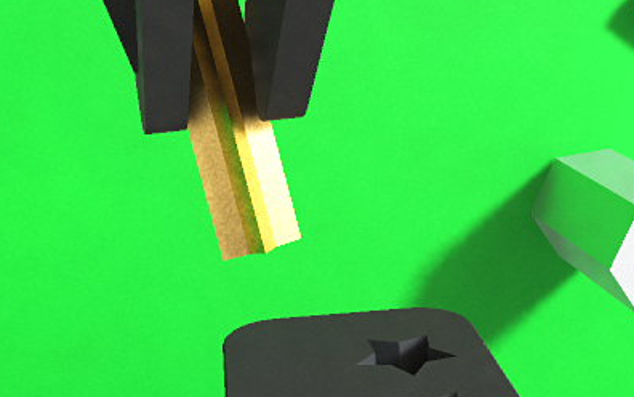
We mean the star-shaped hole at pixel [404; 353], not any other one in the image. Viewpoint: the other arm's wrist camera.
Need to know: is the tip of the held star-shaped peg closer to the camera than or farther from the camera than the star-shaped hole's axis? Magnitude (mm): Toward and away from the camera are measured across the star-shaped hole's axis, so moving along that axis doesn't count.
Farther, 4.1 mm
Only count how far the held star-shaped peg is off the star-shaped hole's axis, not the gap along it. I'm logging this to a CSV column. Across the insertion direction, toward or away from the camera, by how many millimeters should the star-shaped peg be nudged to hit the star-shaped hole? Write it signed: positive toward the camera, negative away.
4.1
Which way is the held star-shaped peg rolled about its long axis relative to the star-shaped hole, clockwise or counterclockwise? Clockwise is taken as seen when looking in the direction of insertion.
Counterclockwise
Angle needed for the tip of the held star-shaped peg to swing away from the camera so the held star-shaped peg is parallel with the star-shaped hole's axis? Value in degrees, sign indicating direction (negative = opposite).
7
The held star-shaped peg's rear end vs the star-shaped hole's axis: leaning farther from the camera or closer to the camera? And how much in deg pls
Farther, 7 degrees
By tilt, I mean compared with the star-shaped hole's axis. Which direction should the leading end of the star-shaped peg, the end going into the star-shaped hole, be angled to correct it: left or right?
left
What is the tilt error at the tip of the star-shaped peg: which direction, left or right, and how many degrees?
Right, 12°
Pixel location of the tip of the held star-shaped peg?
[260, 247]
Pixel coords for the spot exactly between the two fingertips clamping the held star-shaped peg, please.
[215, 95]
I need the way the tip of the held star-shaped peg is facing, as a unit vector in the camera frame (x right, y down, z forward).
[0.25, 0.97, 0.05]
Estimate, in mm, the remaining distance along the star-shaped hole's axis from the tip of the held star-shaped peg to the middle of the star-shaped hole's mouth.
11.3 mm
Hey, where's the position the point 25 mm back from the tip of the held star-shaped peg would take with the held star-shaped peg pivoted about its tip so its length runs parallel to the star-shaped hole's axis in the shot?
[248, 20]
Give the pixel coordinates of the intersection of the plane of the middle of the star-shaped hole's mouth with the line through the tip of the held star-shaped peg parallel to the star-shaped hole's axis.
[266, 344]
